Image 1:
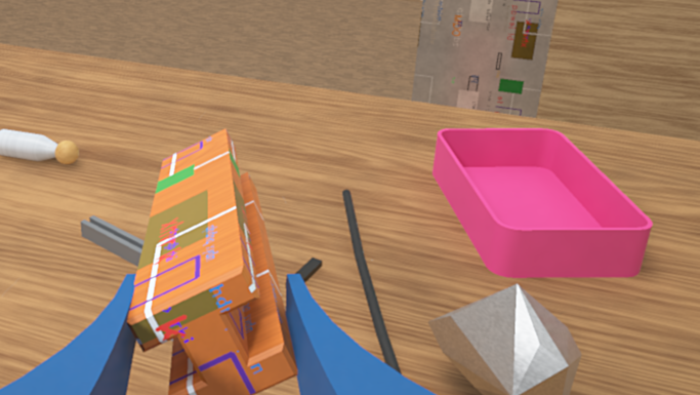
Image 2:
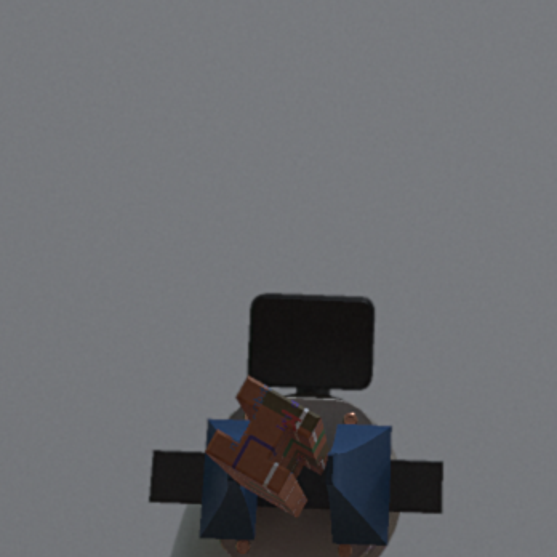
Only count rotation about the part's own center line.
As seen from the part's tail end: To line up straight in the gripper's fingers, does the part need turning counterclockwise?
no
